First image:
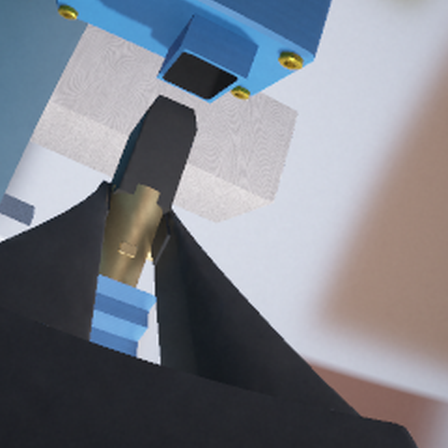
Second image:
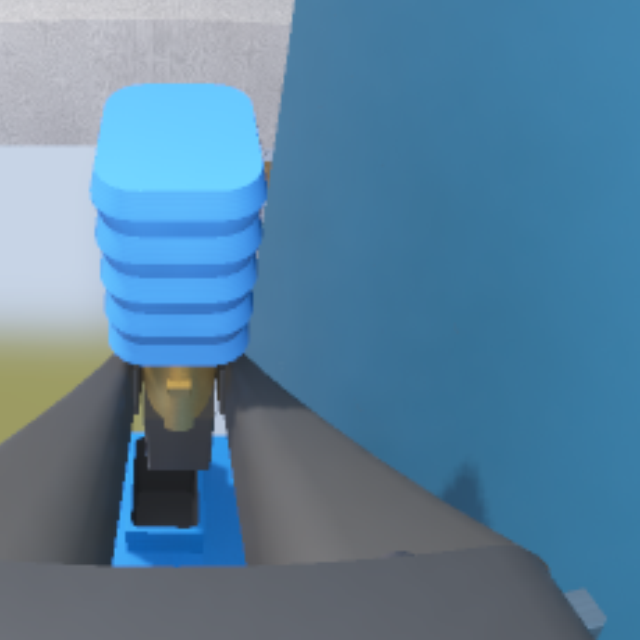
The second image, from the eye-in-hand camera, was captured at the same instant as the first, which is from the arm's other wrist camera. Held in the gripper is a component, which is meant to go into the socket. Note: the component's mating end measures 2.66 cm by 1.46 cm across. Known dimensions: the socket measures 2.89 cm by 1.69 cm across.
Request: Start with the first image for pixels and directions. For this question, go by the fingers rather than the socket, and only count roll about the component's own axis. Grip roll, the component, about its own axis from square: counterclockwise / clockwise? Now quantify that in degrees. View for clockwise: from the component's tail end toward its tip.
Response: 0°

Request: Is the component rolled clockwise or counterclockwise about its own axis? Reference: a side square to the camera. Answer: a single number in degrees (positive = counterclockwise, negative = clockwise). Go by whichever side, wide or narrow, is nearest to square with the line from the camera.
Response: -9

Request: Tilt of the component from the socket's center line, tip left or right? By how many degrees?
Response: 3° left

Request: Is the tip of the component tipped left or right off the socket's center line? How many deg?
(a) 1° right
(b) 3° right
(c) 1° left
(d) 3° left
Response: d

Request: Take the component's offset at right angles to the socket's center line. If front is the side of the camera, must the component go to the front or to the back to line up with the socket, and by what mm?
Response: To the front, 5 mm.

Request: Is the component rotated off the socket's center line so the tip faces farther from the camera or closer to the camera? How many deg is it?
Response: 9° farther

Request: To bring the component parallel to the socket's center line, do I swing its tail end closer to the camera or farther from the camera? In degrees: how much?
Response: 9° farther

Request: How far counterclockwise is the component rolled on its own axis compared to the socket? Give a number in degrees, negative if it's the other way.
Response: 0
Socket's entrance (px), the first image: (197, 78)
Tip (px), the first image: (167, 113)
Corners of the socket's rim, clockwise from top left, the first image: (184, 50), (240, 78), (207, 101), (160, 78)
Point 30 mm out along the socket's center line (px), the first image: (158, 172)
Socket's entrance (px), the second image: (165, 480)
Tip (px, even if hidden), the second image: (179, 434)
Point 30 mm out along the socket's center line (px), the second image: (166, 404)
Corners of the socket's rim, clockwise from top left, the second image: (135, 436), (196, 437), (199, 528), (130, 527)
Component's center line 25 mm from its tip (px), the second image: (178, 378)
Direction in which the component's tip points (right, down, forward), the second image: [0.00, 0.67, 0.75]
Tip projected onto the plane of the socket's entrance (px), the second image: (177, 463)
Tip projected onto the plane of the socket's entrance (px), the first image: (182, 78)
